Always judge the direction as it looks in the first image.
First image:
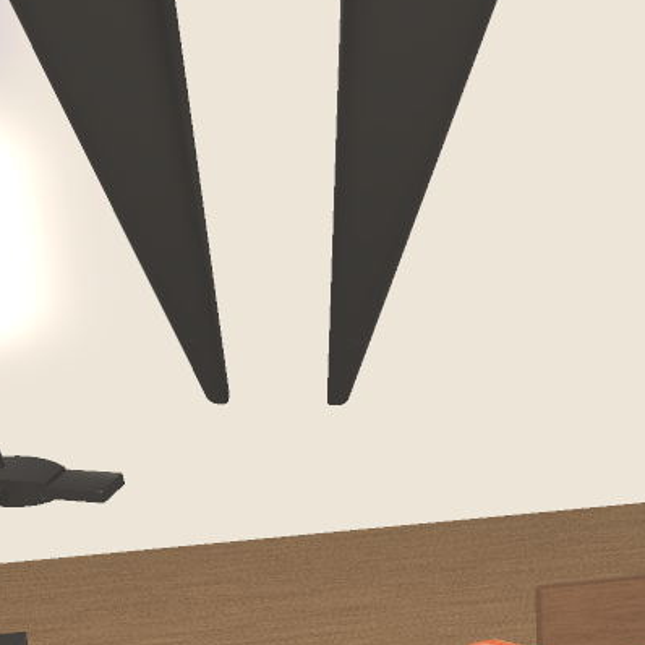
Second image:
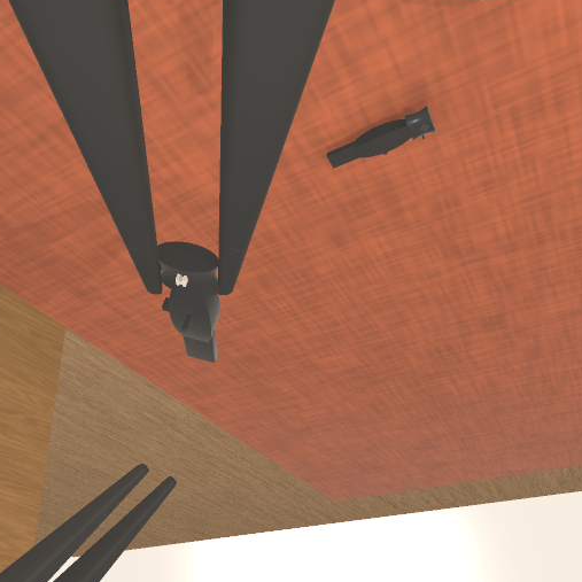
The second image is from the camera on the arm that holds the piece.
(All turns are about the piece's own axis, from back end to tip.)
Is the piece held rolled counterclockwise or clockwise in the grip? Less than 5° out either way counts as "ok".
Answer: Counterclockwise
